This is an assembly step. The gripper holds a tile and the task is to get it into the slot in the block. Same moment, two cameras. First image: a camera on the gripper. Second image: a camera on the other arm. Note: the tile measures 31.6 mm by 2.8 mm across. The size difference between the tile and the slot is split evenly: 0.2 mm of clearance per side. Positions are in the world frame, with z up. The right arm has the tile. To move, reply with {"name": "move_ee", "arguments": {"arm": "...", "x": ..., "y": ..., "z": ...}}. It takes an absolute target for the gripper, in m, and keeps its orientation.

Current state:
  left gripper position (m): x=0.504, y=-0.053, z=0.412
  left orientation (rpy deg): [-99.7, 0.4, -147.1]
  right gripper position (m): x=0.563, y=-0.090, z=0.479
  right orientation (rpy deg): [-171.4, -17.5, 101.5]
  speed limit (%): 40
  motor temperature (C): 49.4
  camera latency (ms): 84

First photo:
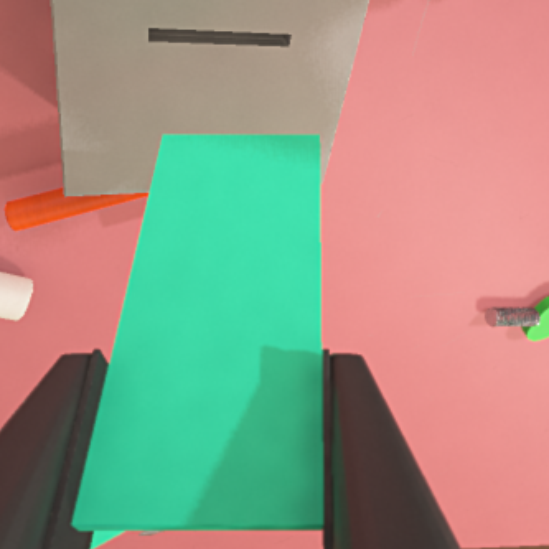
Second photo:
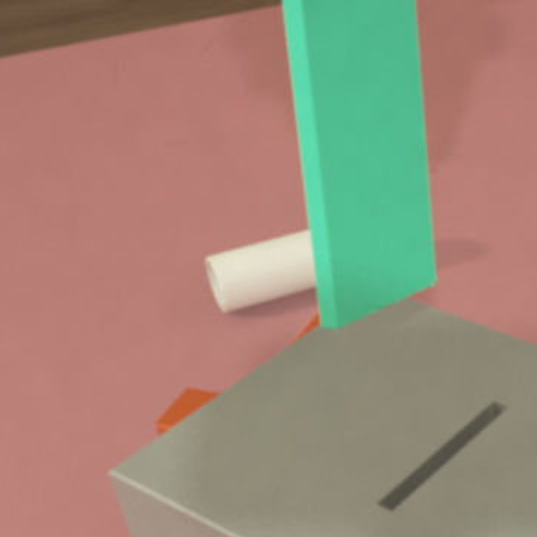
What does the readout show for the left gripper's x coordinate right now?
0.504 m
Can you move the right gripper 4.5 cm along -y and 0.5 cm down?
{"name": "move_ee", "arguments": {"arm": "right", "x": 0.563, "y": -0.135, "z": 0.474}}
